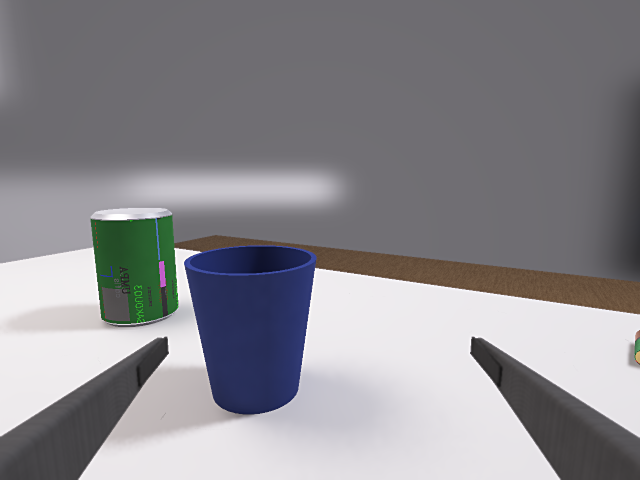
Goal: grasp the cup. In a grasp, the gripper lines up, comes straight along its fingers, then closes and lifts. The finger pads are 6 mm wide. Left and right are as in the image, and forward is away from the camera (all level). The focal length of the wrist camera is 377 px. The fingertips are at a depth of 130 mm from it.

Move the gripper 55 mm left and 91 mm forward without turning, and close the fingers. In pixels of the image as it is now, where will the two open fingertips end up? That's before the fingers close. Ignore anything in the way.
(134, 274) and (313, 274)

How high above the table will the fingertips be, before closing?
91 mm

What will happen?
A finger catches its edge, and pushes it aside.
